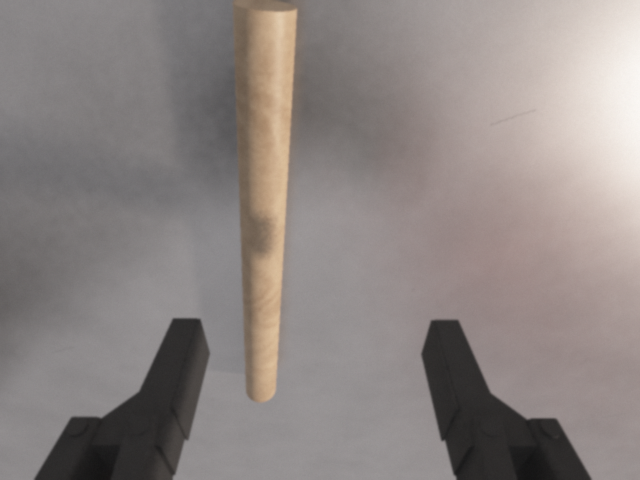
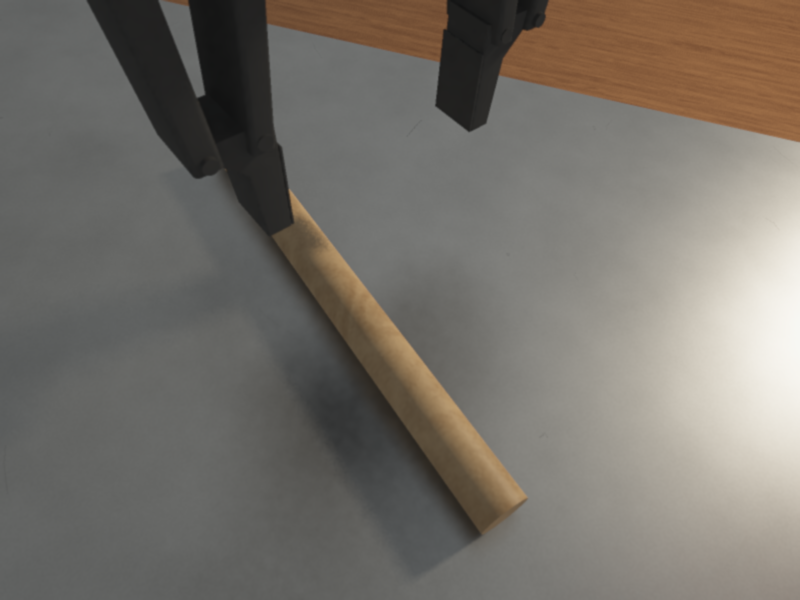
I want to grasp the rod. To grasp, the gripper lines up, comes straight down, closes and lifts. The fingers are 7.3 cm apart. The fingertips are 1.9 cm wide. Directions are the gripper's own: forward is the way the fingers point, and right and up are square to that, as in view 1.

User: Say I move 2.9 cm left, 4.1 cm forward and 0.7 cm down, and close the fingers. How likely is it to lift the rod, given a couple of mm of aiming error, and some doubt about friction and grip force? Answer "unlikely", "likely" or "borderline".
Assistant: borderline
